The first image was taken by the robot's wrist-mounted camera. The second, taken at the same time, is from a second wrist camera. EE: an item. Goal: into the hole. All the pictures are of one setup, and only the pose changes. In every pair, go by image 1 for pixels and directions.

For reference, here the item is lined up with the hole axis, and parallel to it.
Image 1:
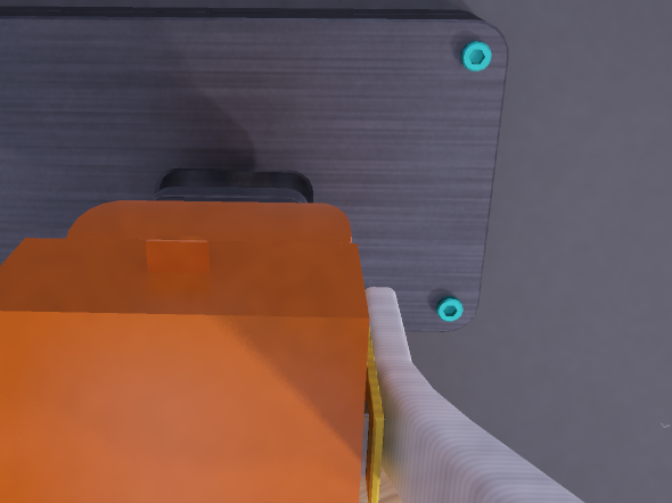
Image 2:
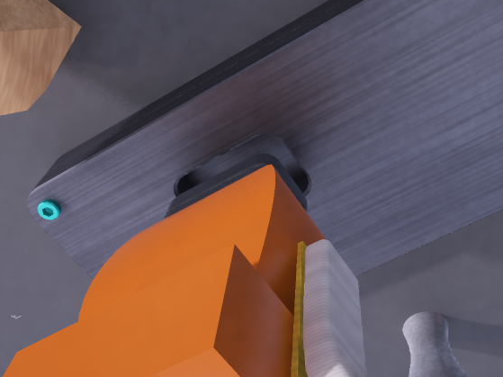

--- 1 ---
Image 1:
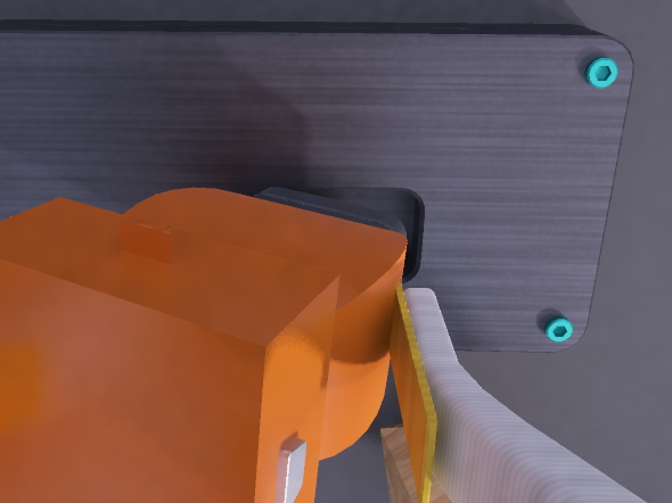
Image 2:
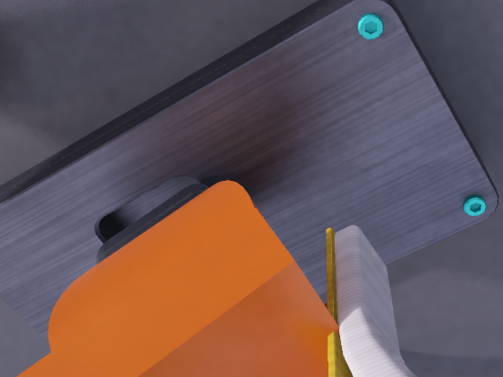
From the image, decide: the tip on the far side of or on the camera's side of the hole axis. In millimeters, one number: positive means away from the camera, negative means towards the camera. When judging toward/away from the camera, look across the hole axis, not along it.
-1.2
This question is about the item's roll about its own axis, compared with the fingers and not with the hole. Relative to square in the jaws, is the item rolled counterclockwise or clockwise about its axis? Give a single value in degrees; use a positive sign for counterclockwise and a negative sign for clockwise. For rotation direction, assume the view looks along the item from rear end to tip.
-4
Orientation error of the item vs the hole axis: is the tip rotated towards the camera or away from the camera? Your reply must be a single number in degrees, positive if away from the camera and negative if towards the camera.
5
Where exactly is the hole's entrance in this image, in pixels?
[342, 236]
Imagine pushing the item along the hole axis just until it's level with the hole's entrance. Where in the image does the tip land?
[328, 231]
